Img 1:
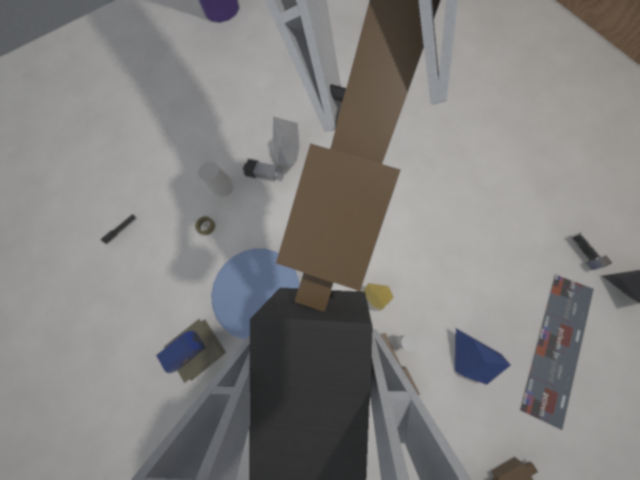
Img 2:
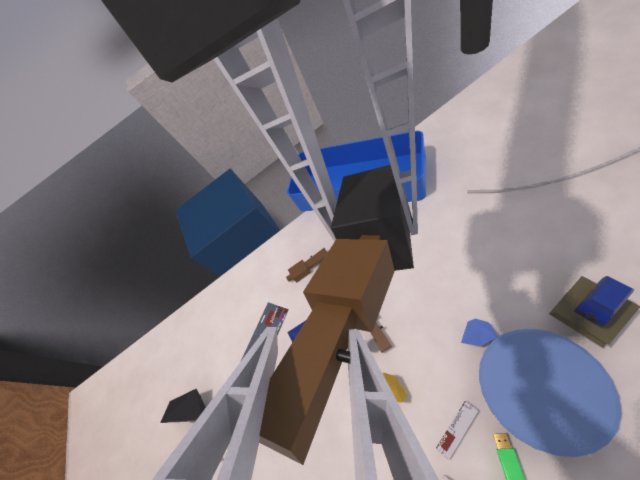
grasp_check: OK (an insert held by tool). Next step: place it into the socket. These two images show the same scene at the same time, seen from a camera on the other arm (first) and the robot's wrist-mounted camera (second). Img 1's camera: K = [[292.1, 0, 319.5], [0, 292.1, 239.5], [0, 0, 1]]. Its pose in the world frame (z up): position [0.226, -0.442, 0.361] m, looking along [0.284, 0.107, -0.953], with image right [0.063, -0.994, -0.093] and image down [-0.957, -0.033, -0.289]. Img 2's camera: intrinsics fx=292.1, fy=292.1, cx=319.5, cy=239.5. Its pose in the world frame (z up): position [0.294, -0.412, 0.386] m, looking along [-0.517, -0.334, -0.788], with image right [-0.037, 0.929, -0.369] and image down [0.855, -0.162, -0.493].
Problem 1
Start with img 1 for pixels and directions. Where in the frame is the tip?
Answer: (311, 303)

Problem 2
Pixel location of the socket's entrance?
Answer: (318, 294)

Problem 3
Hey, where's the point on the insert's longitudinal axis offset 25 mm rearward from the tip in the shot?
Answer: (339, 211)

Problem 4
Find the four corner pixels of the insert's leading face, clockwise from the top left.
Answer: (298, 295), (326, 304), (324, 312), (294, 301)

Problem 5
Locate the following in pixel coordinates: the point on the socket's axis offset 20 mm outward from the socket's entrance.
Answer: (320, 229)

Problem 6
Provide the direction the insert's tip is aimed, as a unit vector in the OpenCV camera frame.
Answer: [-0.29, 0.95, 0.14]

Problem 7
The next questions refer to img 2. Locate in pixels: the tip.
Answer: (372, 240)

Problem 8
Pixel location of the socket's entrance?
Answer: (378, 262)

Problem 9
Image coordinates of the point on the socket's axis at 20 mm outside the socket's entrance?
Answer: (377, 297)

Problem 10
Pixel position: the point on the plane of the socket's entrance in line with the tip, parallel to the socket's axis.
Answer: (372, 238)

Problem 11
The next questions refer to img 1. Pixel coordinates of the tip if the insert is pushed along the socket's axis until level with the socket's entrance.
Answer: (310, 308)

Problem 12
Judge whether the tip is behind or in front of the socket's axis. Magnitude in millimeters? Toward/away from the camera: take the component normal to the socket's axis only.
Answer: 12.9 mm in front

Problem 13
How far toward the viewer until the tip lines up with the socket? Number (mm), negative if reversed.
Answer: -12.9

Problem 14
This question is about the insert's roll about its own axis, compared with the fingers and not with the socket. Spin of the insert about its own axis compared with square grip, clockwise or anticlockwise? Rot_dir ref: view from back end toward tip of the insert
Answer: Anticlockwise

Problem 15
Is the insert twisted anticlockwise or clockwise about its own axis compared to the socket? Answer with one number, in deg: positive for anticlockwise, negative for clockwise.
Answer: -1

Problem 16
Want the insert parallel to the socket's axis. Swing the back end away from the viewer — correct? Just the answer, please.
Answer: Yes
